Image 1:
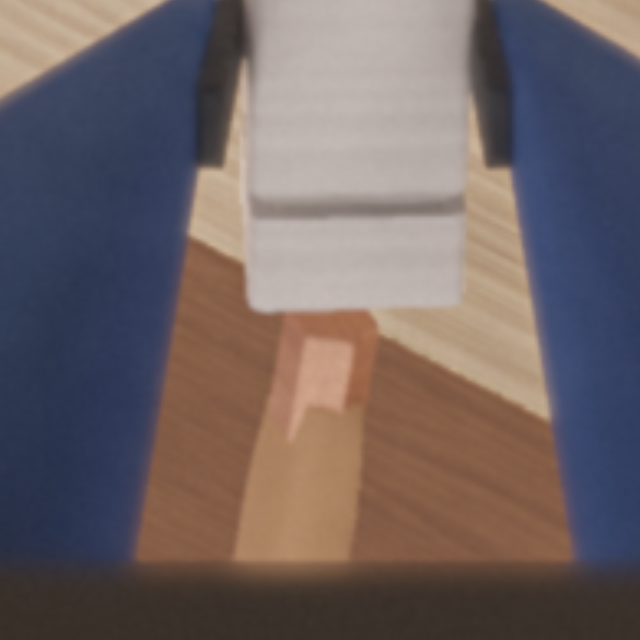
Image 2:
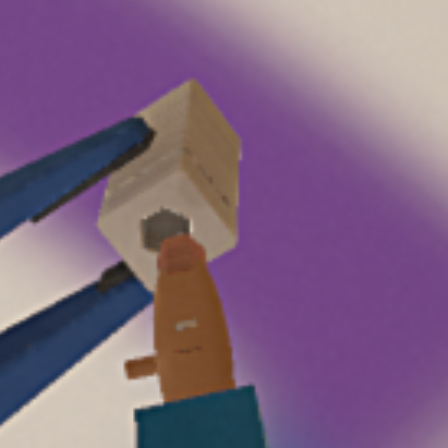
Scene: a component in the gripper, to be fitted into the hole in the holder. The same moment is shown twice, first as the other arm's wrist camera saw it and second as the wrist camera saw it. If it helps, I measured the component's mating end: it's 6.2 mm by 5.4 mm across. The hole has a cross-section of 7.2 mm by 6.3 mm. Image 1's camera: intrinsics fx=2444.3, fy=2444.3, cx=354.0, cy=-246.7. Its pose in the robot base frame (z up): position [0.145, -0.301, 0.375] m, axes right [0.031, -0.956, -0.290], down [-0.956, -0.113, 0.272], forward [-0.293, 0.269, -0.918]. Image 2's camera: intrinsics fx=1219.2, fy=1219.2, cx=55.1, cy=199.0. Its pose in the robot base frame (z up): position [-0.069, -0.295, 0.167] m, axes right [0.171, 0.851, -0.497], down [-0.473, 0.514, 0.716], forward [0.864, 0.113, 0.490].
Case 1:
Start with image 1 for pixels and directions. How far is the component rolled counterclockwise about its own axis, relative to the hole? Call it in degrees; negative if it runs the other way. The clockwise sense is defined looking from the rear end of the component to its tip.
-22

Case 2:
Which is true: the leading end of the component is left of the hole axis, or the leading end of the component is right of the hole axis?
left

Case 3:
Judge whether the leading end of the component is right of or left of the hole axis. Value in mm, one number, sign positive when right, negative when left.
-1

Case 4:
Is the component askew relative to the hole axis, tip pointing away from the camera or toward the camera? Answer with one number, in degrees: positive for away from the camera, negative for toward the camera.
-3

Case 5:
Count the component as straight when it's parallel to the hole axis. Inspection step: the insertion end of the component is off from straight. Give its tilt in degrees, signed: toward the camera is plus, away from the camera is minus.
3°

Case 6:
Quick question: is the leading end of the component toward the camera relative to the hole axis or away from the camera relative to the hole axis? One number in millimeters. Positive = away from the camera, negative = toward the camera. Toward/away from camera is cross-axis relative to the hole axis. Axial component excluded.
2

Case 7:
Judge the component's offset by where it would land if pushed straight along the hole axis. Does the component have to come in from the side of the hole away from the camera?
Yes

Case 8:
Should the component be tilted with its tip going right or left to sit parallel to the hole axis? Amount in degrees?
7° left

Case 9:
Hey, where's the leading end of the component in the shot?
(333, 316)

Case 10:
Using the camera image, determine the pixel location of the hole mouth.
(348, 247)

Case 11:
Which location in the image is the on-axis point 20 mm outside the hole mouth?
(343, 512)

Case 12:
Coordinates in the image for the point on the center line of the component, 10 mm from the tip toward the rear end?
(311, 440)

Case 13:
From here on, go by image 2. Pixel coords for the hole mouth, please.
(166, 233)

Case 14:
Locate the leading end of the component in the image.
(180, 252)

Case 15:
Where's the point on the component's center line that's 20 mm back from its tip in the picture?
(192, 347)

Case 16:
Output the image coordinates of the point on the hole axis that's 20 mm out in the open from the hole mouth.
(154, 312)

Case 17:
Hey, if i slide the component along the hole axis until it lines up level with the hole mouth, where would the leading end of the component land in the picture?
(183, 229)

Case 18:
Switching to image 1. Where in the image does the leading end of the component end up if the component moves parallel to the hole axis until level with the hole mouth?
(334, 229)

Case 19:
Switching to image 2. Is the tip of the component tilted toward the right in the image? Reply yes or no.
no

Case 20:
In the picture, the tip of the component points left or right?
left
